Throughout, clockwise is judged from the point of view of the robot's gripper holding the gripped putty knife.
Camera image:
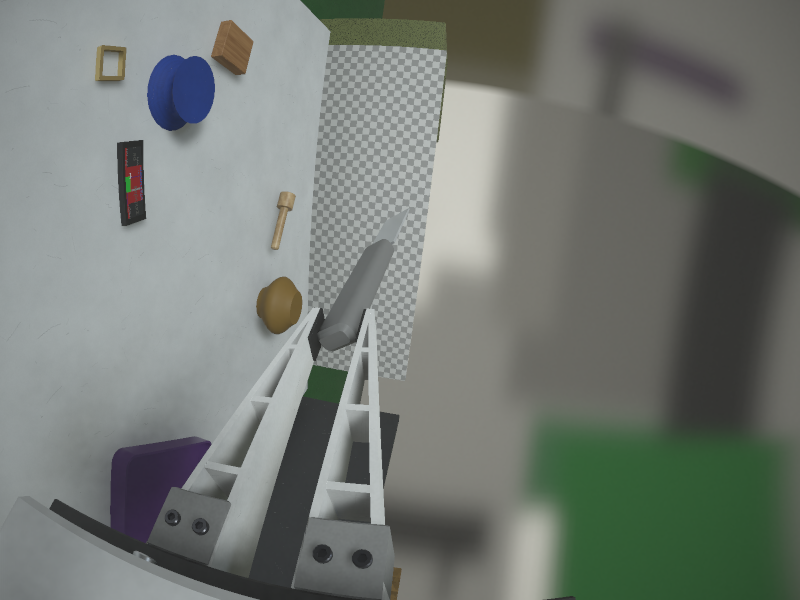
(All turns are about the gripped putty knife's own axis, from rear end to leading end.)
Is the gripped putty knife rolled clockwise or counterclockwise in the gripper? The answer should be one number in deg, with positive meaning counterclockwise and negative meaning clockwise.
+30.5
